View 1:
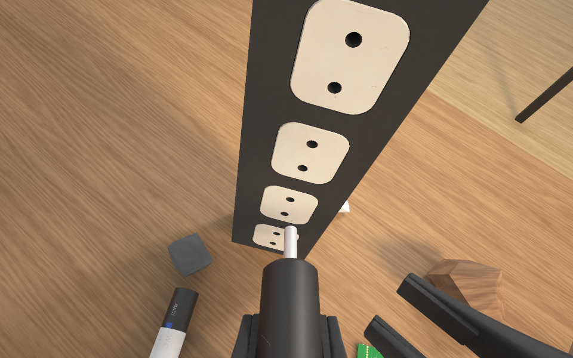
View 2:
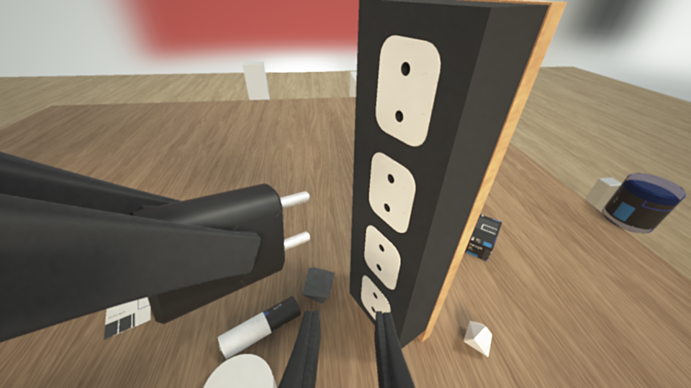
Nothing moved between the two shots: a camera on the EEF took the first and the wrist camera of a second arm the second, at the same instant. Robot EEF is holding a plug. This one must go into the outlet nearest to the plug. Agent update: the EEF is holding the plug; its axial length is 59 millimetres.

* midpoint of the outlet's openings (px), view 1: x=307, y=156
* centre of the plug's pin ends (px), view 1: x=290, y=244
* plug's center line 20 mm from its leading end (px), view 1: x=289, y=296
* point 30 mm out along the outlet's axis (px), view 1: x=295, y=212
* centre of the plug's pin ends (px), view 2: x=307, y=216
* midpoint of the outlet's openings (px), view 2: x=388, y=193
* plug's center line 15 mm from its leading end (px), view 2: x=276, y=227
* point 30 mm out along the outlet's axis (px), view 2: x=340, y=214
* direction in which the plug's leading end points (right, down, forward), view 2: [0.73, -0.22, 0.65]
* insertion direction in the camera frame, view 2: [0.83, -0.33, 0.45]
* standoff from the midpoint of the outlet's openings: 46.9 mm
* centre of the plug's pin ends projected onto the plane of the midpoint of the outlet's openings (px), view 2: x=389, y=182
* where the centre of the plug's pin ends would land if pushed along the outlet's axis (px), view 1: x=309, y=147

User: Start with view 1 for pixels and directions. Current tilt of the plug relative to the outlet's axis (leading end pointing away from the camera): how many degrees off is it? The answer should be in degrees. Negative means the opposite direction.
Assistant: +11

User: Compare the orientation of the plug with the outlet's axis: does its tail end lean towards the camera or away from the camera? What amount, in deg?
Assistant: 11° towards

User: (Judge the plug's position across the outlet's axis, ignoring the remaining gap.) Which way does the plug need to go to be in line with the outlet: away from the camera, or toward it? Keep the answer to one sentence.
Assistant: It needs to go away from the camera.

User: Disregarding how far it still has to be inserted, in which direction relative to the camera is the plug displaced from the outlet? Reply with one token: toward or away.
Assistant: toward

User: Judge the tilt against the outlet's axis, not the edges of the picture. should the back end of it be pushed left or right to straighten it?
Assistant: left

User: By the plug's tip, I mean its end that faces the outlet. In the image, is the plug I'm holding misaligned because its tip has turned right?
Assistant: No

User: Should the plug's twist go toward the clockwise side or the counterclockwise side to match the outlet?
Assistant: clockwise

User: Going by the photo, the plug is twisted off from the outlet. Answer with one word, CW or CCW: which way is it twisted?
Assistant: CCW
